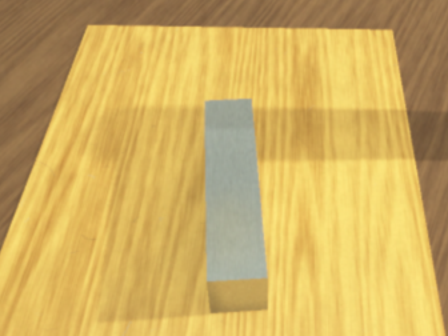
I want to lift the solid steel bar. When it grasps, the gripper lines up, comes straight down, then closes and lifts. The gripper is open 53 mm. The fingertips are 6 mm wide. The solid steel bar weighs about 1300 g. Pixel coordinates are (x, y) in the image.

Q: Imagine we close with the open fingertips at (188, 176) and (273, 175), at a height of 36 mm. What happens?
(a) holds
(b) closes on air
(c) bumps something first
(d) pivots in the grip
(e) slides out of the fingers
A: b
